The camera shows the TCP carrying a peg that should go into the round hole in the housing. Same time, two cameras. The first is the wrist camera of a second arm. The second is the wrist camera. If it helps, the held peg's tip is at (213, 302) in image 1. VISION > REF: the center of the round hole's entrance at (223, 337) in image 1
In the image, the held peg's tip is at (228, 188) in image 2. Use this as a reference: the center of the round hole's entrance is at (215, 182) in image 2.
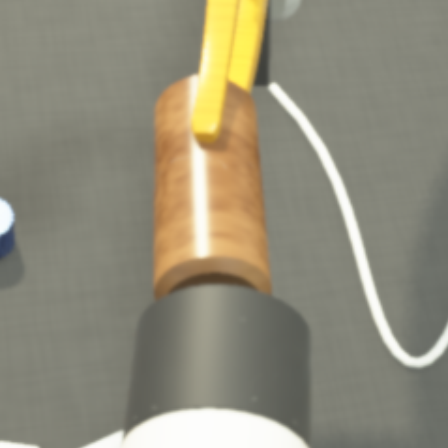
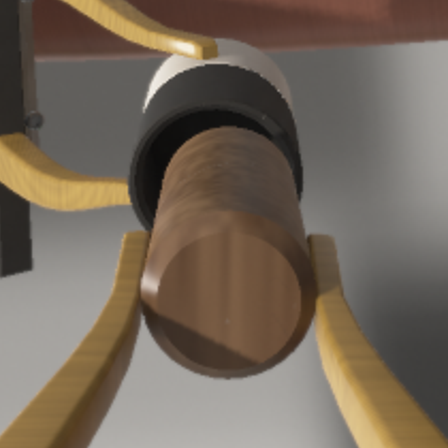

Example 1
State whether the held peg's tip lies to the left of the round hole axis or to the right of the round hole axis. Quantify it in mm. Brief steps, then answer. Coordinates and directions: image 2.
Tip at (228, 188), round hole at (215, 182)
Gap along the axis ≈ 9.2 mm
Pushed straight in, it lands at (229, 169)
Its miss has a component of 13.5 px to the right
Scale that way ≈ 5.96 px/mm
Offset = 13.5 / 5.96 = 2.3 mm
So: Right, 2.3 mm
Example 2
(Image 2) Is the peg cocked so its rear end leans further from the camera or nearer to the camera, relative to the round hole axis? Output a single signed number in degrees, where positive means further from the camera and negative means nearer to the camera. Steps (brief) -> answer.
If it were straight, the peg would be seen about 20° from end-on
It's seen about 15° from end-on
Its rear end leans 20 - 15 = 5° nearer to the camera, so its tip points further from the camera
So: -5
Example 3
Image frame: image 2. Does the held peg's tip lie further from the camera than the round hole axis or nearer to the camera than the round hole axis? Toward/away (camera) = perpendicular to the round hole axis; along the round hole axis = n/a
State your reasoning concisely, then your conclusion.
Image 2: tip at (228, 188), round hole at (215, 182)
Image 1: tip at (213, 302), round hole at (223, 337)
Let g be the gap along the axis, d the offset away from image 2's camera, and s the offset to the right in image 2
s ≈ 2.3 mm
In image 2 it looks 0.8 mm out along the axis: 0.34 g + 0.94 d - 0.02 s = 0.8
In image 1 it looks 6.1 mm out along the axis: 0.82 g + 0.05 d - 0.57 s = 6.1
Solving: g = 9.2 mm, d = -2.4 mm
So: Nearer
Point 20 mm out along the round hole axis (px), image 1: (229, 247)
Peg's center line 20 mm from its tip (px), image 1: (209, 218)
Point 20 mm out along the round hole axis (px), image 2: (212, 227)
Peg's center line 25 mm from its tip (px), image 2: (228, 235)
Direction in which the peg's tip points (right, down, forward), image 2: [-0.02, -0.16, 0.99]
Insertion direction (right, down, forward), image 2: [-0.01, -0.25, 0.97]
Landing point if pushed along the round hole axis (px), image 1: (210, 345)
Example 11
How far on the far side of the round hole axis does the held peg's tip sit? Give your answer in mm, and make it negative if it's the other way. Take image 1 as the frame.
+2.5
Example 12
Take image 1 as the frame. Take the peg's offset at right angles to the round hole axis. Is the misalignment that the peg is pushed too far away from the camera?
Yes
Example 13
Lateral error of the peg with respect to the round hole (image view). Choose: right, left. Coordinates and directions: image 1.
Left
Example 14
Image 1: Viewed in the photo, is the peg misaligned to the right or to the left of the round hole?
Left
